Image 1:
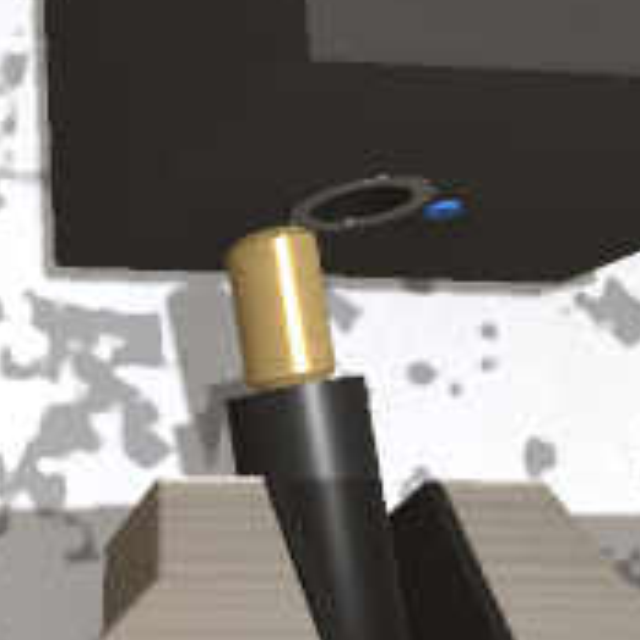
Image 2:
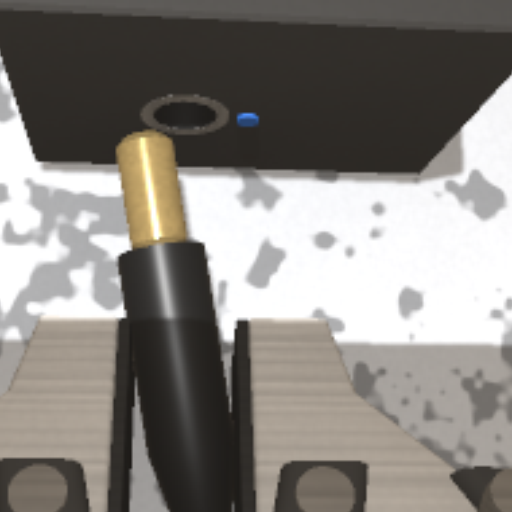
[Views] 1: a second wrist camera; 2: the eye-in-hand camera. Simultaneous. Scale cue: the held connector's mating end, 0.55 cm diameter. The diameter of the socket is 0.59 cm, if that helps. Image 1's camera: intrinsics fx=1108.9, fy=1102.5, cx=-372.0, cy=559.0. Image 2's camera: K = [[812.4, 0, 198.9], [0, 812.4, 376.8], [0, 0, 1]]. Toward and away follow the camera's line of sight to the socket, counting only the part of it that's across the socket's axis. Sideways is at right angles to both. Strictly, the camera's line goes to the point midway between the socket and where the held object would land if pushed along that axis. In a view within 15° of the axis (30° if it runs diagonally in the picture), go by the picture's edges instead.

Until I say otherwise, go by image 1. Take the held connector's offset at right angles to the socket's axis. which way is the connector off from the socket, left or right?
left

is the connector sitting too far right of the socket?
no

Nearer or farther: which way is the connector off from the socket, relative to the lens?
Farther

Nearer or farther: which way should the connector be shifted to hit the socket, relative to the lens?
Nearer

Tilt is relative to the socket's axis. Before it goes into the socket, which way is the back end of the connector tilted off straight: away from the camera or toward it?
The back end is tilted 10.5° away from the camera.

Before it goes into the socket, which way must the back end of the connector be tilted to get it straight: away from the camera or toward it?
The back end must be tilted 10.5° toward the camera.

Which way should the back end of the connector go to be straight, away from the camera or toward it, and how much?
Toward the camera, 10.5 degrees.

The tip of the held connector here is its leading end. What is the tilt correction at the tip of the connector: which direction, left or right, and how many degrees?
Right, 4.3°
